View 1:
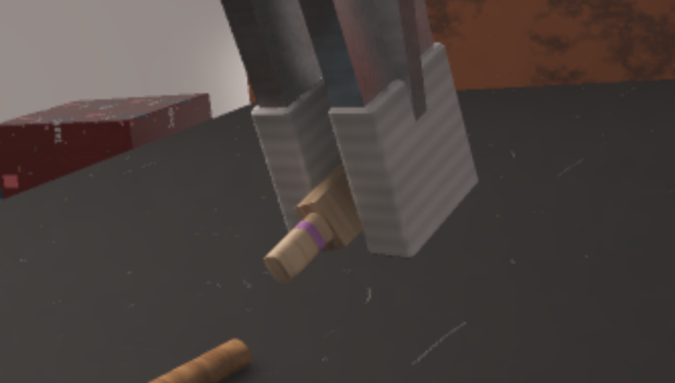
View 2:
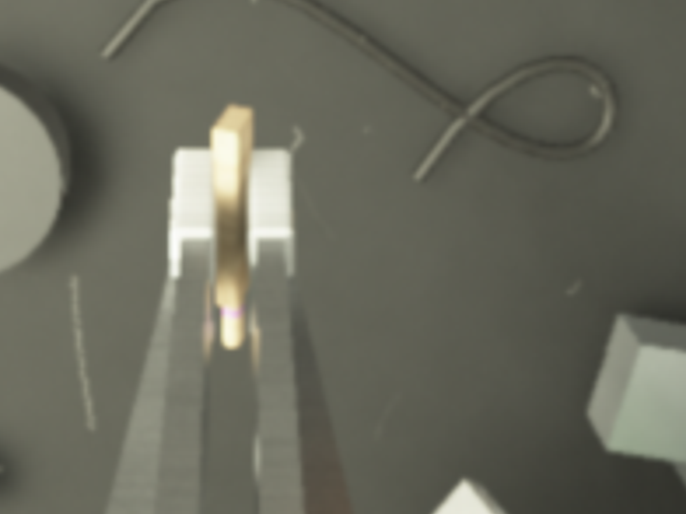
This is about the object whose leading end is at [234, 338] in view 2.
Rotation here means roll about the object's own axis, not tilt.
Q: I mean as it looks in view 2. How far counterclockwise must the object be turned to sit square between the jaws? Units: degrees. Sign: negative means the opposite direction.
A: 20
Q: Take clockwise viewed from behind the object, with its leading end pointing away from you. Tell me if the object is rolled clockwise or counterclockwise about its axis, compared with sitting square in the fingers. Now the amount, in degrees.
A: 20 degrees clockwise
